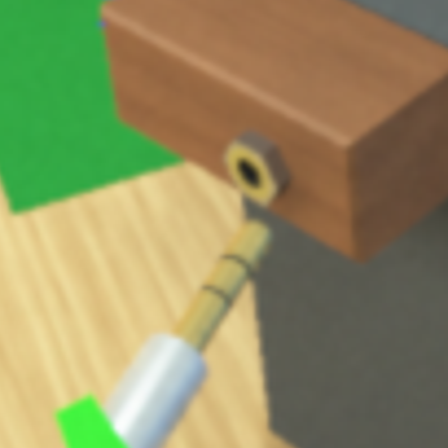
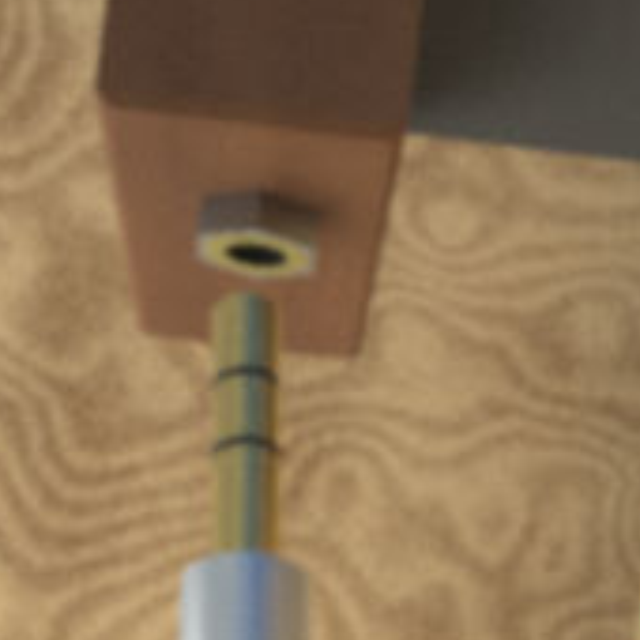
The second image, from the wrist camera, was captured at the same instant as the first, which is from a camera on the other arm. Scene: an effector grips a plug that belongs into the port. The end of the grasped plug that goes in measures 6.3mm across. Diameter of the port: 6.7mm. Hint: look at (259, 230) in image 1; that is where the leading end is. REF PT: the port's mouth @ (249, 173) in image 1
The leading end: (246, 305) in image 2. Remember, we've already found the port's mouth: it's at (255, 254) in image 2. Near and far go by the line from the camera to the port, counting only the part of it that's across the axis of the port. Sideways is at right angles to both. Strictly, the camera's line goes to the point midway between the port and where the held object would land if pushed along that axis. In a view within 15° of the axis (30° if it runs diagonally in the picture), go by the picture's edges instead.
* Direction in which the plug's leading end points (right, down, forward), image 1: [0.43, -0.58, 0.69]

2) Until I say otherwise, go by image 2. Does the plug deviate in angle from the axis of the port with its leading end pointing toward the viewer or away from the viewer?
Away

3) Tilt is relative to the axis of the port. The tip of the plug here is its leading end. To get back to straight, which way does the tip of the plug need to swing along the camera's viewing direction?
Toward the camera
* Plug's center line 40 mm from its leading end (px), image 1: (147, 405)

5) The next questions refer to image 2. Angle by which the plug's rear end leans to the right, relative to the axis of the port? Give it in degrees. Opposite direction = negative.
5.8

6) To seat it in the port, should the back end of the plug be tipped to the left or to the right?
left

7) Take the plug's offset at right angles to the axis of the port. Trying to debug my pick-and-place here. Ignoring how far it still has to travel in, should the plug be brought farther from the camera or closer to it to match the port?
Farther
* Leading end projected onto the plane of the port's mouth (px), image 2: (258, 209)
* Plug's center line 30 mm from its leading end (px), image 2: (246, 583)
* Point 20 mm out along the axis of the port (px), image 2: (232, 442)
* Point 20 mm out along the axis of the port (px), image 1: (170, 230)
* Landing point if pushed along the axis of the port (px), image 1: (297, 202)
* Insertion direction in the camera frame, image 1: [0.69, -0.42, 0.59]

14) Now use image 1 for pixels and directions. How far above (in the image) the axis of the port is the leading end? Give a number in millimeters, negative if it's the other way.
-9.3

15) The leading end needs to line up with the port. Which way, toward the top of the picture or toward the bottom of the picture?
Up

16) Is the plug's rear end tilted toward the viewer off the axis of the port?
Yes
